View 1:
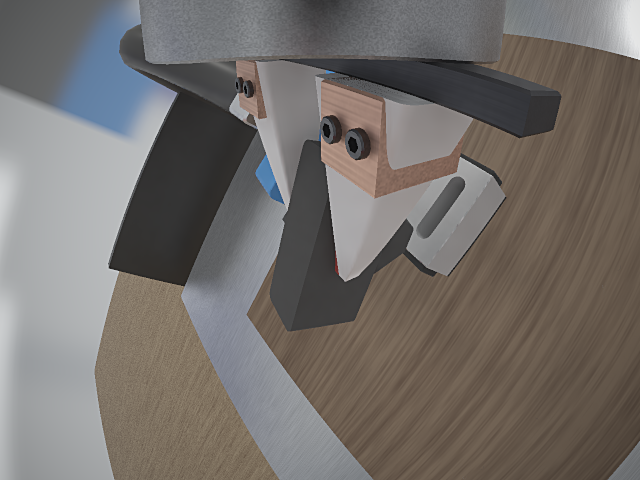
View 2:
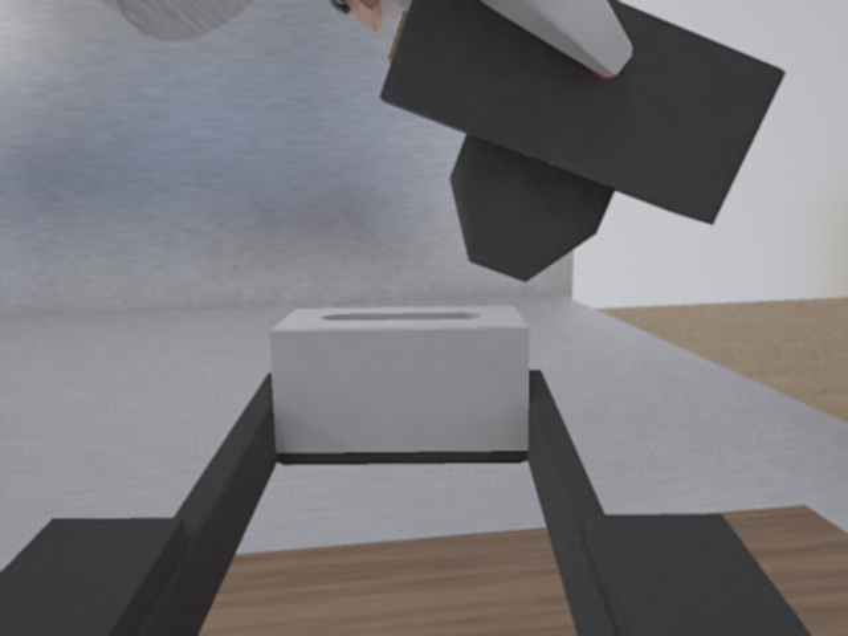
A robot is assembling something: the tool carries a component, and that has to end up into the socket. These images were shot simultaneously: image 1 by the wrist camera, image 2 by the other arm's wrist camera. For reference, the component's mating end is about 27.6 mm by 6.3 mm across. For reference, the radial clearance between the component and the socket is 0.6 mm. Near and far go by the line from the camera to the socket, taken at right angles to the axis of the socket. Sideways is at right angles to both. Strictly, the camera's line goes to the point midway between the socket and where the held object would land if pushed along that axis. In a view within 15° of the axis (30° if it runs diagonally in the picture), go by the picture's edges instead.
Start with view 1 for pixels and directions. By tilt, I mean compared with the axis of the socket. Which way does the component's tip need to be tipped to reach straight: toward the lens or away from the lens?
Away from the lens, by 6°.
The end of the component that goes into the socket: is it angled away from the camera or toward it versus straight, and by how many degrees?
Toward the camera, 6°
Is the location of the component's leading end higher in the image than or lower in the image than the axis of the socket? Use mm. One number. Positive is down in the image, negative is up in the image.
17
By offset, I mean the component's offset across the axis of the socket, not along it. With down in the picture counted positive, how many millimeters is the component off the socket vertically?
17 mm
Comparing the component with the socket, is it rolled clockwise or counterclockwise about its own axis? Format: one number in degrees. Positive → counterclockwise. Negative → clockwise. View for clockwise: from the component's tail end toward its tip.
2
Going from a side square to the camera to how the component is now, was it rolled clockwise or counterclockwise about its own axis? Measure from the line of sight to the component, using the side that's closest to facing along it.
clockwise
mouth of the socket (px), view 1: (440, 207)
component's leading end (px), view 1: (407, 239)
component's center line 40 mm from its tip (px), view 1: (311, 241)
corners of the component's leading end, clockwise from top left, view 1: (410, 224), (414, 228), (403, 253), (399, 250)
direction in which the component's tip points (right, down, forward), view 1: [0.86, -0.01, 0.51]
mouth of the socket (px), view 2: (401, 316)
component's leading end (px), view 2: (497, 271)
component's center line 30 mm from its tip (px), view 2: (564, 105)
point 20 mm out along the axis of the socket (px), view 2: (399, 203)
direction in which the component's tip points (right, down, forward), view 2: [-0.35, 0.91, 0.24]
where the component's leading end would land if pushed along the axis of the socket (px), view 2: (497, 314)
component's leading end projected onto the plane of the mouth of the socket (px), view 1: (416, 244)
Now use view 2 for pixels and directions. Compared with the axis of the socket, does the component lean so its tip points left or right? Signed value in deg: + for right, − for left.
-21
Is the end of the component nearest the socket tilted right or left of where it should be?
left
